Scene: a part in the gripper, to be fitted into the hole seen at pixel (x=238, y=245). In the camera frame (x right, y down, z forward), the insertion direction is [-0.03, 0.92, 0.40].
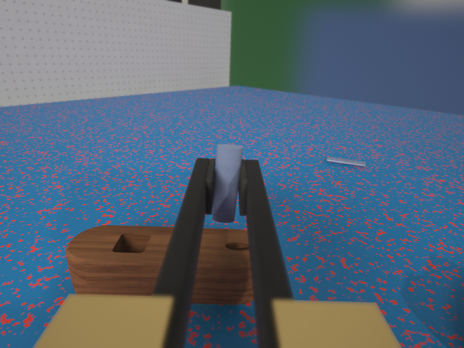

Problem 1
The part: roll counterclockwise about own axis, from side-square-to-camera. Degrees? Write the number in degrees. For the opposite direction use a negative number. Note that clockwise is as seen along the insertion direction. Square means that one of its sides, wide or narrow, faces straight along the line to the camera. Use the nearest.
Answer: 2
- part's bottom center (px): (223, 219)
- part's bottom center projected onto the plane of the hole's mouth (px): (222, 237)

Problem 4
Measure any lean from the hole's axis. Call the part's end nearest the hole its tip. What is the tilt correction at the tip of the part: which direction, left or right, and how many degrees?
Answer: Right, 3°
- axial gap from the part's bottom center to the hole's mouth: 0.8 cm
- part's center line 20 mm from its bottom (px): (227, 173)

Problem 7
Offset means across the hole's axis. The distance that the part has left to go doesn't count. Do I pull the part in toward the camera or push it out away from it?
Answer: Pull it in toward the camera, 5 mm.

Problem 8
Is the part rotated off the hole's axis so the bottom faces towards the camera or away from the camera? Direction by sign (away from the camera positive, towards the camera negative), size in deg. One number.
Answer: 5
